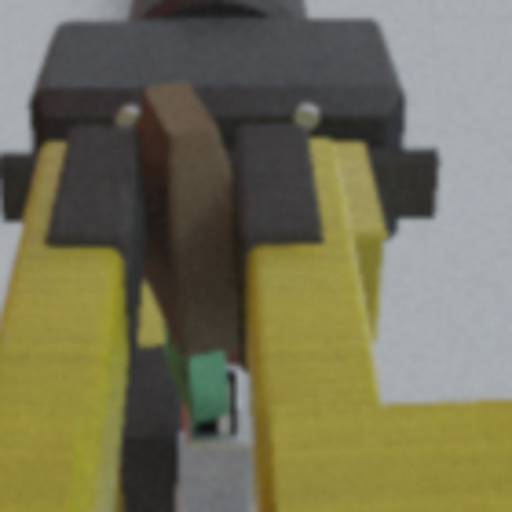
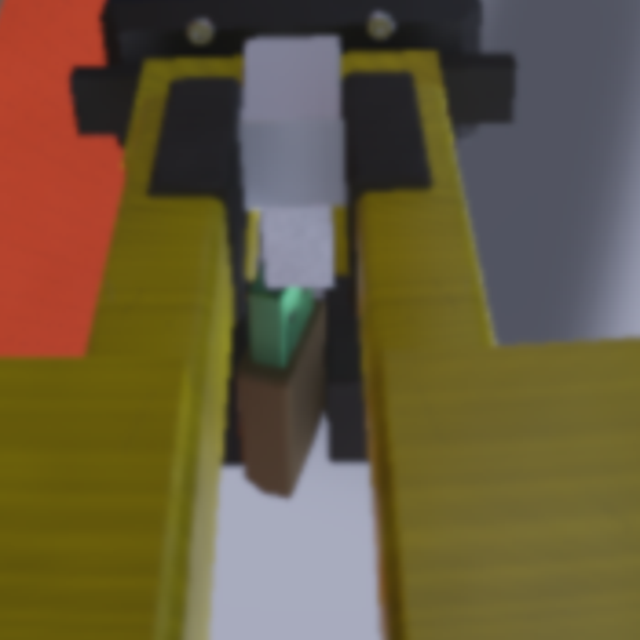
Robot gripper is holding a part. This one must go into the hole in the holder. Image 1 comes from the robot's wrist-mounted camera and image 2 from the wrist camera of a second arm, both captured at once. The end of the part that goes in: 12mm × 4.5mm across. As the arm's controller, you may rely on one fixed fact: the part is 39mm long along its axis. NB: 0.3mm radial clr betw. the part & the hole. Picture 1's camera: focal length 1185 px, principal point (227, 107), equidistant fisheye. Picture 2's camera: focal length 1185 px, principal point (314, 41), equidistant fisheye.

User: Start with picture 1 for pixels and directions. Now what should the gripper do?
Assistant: Turn the part 17 deg clockwise, as seen from its rear end. Shift the part 2.5 mm to the right and 1.0 mm nearer to the camera. Then guide it straight in.

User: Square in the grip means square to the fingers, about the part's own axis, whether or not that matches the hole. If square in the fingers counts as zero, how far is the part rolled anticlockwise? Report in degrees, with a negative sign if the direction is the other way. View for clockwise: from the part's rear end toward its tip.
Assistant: +17
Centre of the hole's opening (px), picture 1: (217, 402)
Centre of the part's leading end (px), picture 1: (196, 388)
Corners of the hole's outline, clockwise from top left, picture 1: (196, 370), (237, 370), (239, 437), (195, 437)
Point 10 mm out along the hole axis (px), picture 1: (216, 339)
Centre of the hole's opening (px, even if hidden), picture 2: (300, 249)
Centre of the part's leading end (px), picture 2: (280, 264)
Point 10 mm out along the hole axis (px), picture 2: (303, 310)
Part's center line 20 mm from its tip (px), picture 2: (283, 377)
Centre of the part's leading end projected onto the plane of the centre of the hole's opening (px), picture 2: (279, 254)
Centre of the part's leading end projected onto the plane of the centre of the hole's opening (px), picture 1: (196, 397)

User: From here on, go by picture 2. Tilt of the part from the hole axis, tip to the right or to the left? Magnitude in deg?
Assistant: 1 deg right
